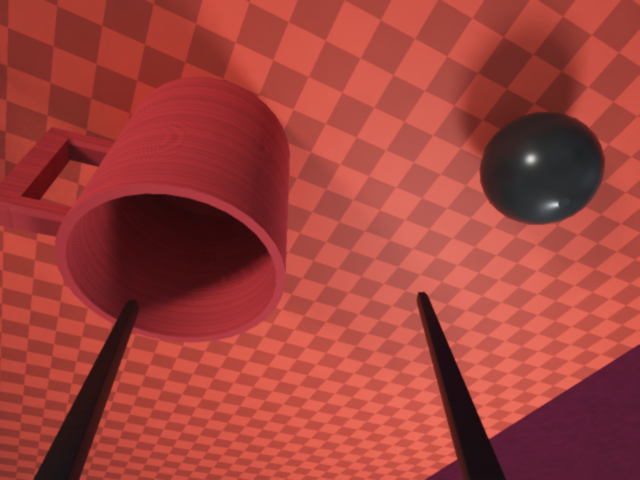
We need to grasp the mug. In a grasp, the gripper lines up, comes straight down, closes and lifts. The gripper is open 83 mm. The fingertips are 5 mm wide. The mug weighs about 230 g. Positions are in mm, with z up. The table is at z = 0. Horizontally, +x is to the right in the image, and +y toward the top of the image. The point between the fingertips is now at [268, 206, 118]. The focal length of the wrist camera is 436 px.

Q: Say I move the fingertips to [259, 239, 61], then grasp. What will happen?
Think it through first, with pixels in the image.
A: Open fingertips: [132, 112] and [374, 107]
Their height above the table: 61 mm
Way in: clear.
Between the pads: nothing. They close 9 mm to the side of it.
Answer: The fingers miss it, and close on air.
